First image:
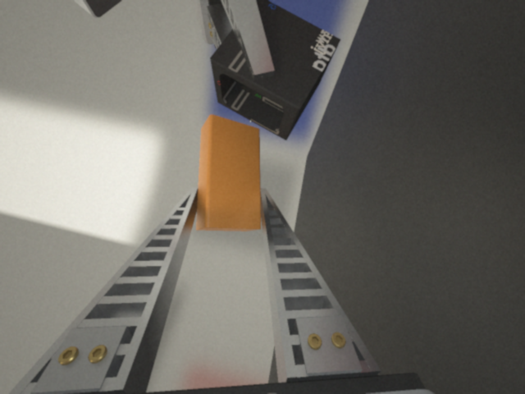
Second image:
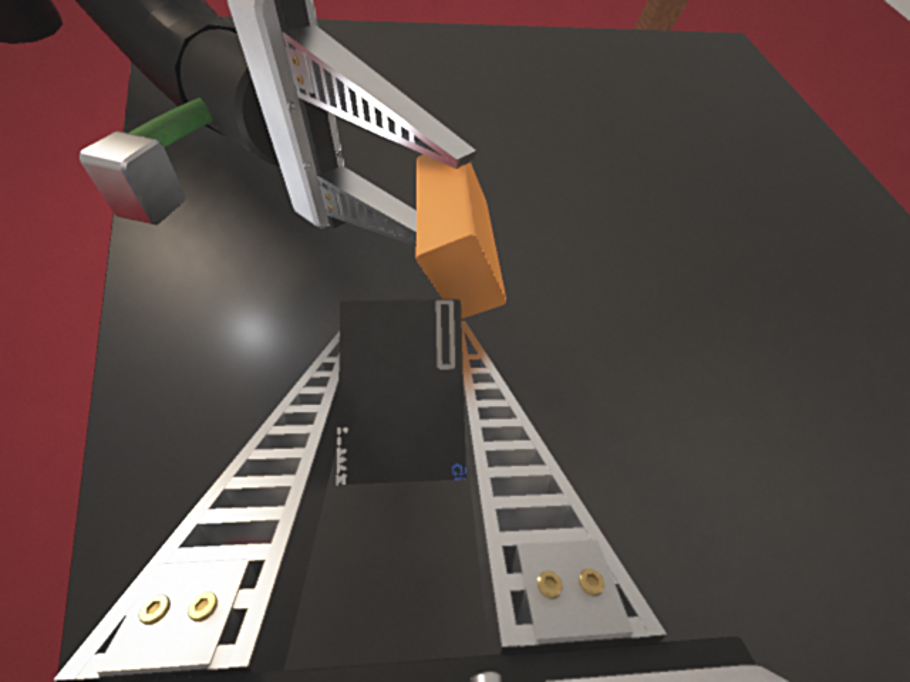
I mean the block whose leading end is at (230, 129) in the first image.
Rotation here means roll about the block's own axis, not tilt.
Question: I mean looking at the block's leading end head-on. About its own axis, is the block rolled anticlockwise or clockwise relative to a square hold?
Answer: anticlockwise
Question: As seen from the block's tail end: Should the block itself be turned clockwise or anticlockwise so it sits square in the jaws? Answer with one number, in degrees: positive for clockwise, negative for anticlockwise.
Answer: -26
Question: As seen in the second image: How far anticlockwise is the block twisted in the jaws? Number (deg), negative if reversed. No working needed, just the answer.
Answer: +26
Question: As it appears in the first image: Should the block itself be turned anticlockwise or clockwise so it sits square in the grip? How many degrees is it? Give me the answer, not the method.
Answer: 26° anticlockwise
